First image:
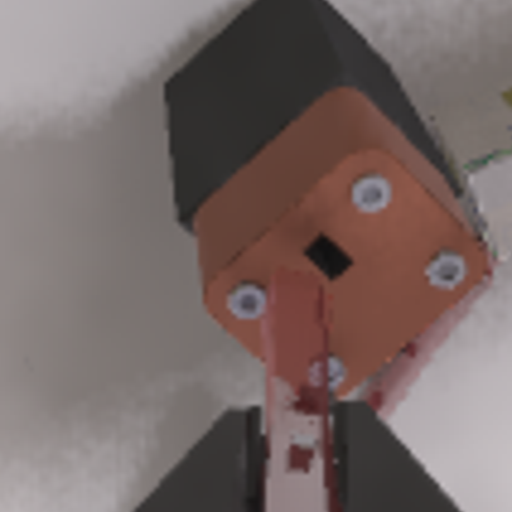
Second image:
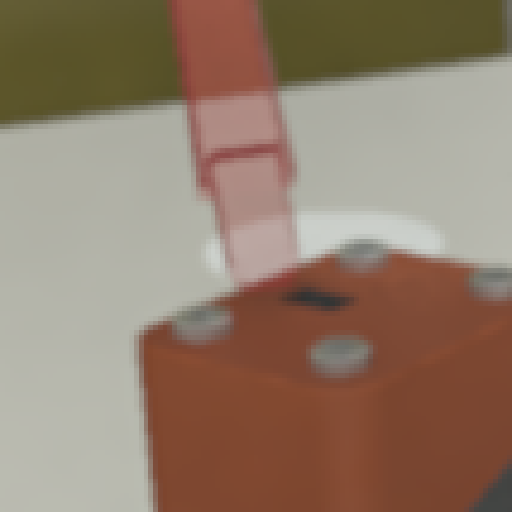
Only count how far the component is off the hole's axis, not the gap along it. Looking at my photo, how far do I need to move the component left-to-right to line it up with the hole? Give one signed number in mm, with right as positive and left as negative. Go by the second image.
+4 mm
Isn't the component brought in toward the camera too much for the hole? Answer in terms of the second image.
Yes
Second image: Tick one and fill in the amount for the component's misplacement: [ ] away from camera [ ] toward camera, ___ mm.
Toward camera, 2 mm
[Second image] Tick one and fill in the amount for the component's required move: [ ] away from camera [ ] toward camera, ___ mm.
Away from camera, 2 mm
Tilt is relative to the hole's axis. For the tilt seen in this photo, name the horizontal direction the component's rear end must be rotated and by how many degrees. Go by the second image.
Right, 6°
